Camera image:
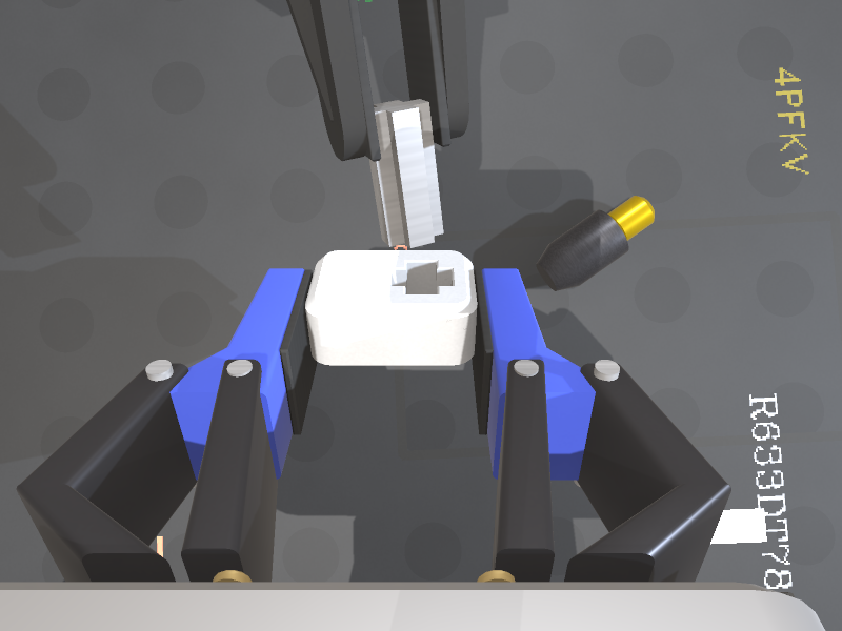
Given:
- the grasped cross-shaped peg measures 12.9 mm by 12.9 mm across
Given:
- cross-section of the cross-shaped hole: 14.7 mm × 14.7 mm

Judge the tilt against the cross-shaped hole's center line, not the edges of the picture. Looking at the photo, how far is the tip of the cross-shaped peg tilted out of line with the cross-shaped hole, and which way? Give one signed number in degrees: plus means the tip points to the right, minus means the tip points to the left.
7°
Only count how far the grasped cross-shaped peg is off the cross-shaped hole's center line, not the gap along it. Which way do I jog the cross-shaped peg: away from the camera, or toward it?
away
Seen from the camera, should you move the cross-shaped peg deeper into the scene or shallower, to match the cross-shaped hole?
Deeper
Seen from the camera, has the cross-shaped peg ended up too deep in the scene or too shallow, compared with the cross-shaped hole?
Too shallow
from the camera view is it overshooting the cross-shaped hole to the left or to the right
to the left
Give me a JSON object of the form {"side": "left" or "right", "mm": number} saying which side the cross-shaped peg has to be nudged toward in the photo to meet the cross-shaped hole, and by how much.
{"side": "right", "mm": 2}
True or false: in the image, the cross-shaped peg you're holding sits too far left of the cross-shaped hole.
True
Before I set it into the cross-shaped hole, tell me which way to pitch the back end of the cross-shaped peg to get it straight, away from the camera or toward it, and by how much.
Toward the camera by 8°
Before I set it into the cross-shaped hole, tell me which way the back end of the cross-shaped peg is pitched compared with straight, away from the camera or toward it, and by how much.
Away from the camera by 8°
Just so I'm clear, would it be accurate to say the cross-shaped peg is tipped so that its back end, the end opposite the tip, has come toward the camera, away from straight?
No
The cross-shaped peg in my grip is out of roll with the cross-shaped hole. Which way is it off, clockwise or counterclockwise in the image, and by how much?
Counterclockwise, by 21°.
